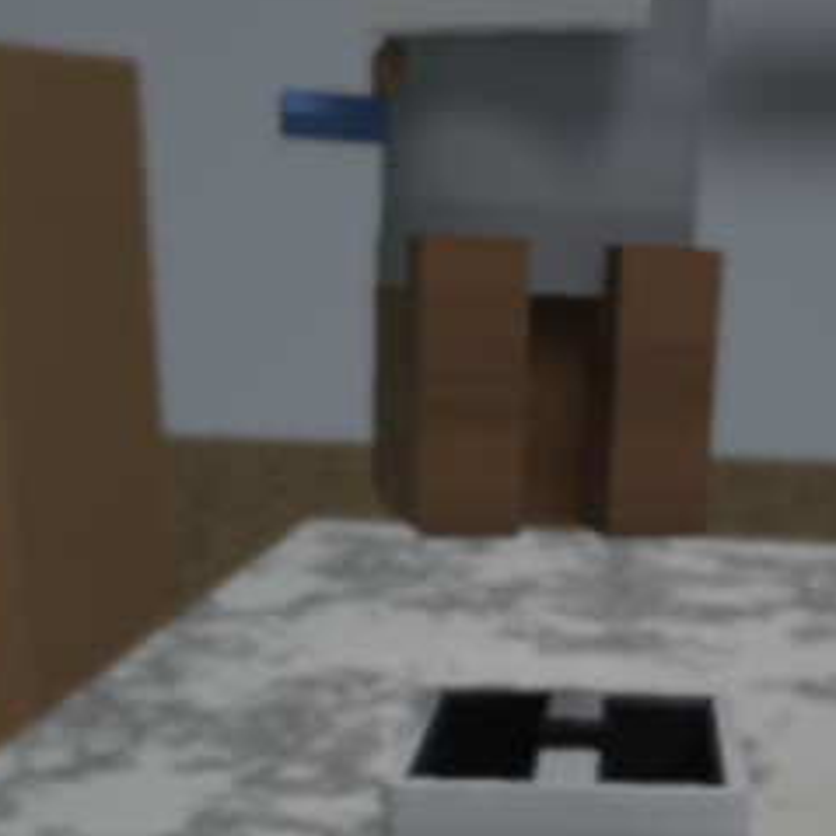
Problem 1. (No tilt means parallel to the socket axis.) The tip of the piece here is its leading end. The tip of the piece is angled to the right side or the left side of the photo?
It is angled to the left side.
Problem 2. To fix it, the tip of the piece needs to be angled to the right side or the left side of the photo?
It needs to be angled to the right side.
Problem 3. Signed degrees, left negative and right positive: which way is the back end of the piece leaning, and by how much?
+2°
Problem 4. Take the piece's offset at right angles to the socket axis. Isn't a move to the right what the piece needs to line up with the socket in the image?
Yes
